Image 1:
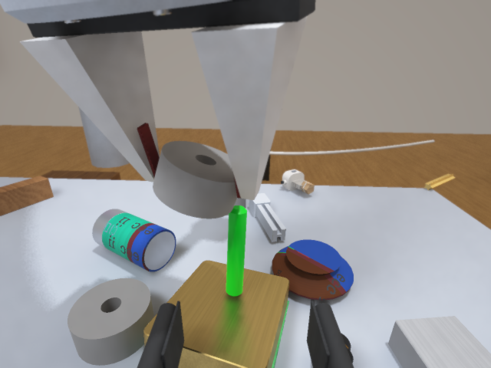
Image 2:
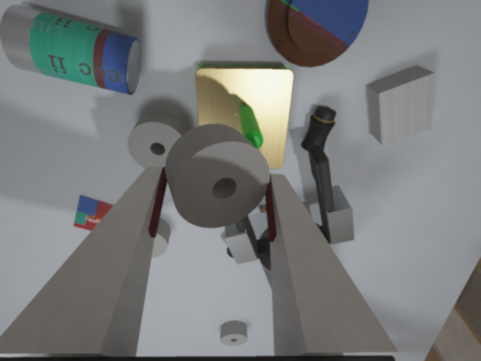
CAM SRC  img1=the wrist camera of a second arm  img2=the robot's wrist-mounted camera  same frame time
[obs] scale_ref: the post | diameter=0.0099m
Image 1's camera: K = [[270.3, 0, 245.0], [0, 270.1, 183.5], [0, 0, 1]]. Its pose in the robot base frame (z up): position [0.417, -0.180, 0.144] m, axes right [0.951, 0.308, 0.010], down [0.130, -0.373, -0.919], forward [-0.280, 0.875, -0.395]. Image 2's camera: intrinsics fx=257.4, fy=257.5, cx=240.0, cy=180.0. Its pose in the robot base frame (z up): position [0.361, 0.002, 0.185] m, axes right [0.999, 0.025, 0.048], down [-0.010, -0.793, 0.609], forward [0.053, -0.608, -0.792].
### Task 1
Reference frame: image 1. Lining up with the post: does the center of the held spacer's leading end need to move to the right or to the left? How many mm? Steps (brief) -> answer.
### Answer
Leading end at [194, 193], post at [238, 207]
Gap along the axis ≈ 7.2 mm
Pushed straight on, it lands at [194, 206]
Its miss has a component of 43.4 px to the left
Scale that way ≈ 1.89 px/mm
Offset = 43.4 / 1.89 = 23.0 mm
Answer: Right, 23.0 mm

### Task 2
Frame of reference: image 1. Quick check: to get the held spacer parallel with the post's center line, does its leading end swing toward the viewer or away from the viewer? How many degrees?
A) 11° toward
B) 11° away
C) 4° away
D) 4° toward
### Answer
A

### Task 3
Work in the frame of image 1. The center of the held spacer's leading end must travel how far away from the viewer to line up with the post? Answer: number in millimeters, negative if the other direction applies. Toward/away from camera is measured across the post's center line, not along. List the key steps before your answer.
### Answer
Image 1: leading end at [194, 193], post at [238, 207]
Image 2: leading end at [210, 166], post at [253, 142]
Let g be the gap along the axis, d the offset away from image 1's camera, and s the offset to the right in image 1
s ≈ -22.9 mm
In image 1 it looks 5.9 mm out along the axis: 0.93 g + 0.36 d + 0.03 s = 5.9
In image 2 it looks 5.5 mm out along the axis: 0.38 g - 0.92 d - 0.11 s = 5.5
Solving: g = 7.2 mm, d = -0.3 mm
Answer: 0.3

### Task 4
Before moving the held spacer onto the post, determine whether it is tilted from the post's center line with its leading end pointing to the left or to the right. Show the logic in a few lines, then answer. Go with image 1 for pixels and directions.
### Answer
Leading end at [194, 193]
20 mm back along its center line: [205, 159]
If it were straight, that would be at [194, 155]
The difference has a component of 11.7 px to the right
At about 2.05 px/mm, that's 11.7 / 2.05 = 5.7 mm
Its rear end leans asin(5.7 / 20) = 17° that way, so its leading end points to the left
Answer: Left
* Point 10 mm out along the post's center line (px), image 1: [238, 189]
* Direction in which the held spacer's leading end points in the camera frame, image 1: [-0.35, 0.85, 0.40]
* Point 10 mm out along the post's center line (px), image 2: [256, 150]
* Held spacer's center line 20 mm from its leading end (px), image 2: [224, 188]
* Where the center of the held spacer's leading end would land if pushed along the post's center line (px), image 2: [211, 159]
